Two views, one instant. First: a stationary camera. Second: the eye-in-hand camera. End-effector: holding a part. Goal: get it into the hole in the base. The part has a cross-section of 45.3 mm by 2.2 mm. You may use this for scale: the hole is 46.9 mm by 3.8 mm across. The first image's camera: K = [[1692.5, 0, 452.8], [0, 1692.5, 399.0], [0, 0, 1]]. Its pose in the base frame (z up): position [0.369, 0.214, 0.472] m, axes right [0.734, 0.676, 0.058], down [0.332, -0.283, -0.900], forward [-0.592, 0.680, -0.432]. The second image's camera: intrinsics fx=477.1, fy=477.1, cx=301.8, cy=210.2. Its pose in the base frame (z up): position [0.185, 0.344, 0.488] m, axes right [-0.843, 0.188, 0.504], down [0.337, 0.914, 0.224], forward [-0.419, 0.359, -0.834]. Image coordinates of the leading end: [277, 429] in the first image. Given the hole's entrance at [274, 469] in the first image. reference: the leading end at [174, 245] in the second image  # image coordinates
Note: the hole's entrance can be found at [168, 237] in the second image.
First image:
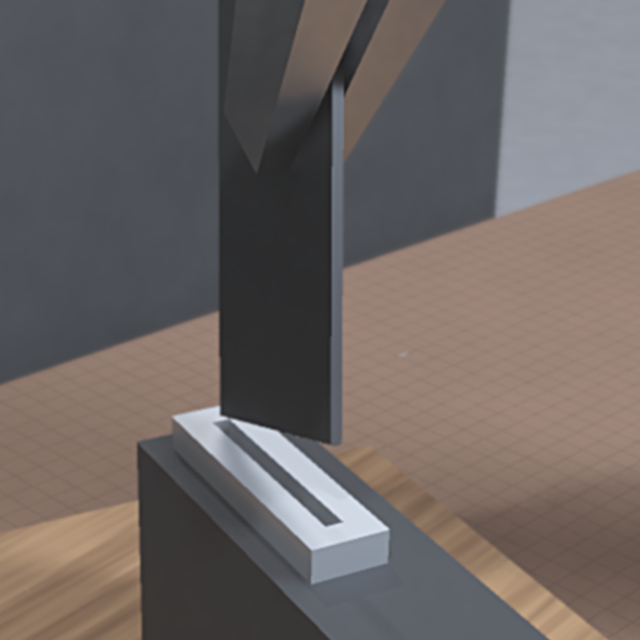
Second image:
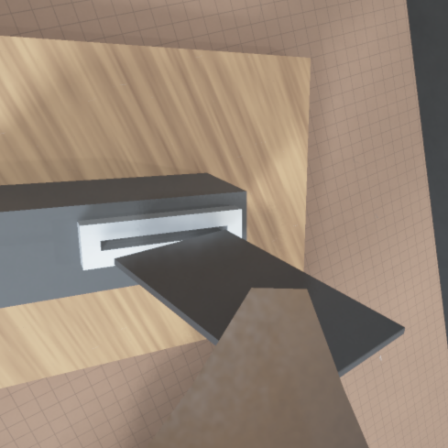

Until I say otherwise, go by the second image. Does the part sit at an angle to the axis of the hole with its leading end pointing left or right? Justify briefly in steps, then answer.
Leading end at [174, 245]
50 mm back along its center line: [270, 306]
If it were straight, that would be at [226, 297]
The difference has a component of 48.1 px right
At about 3.36 px/mm, that's 48.1 / 3.36 = 14.3 mm
Its rear end leans asin(14.3 / 50) = 17° that way, so its leading end points left
=> left
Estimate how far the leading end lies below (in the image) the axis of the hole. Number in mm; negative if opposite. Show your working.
Leading end at [174, 245], hole at [168, 237]
Gap along the axis ≈ 8.4 mm
Pushed straight in, it lands at [168, 238]
Its miss has a component of 1.1 px down in the image
Scale that way ≈ 2.57 px/mm
Offset = 1.1 / 2.57 = 0.4 mm
=> +0.4
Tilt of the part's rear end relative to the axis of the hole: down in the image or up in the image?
down
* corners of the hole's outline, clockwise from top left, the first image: [212, 422], [229, 418], [343, 522], [325, 527]
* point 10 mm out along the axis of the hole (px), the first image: [275, 423]
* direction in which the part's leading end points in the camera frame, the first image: [-0.01, 0.99, 0.12]
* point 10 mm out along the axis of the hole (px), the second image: [175, 245]
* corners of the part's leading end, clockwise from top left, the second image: [113, 258], [225, 229], [225, 234], [113, 264]
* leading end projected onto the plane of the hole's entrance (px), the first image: [276, 469]
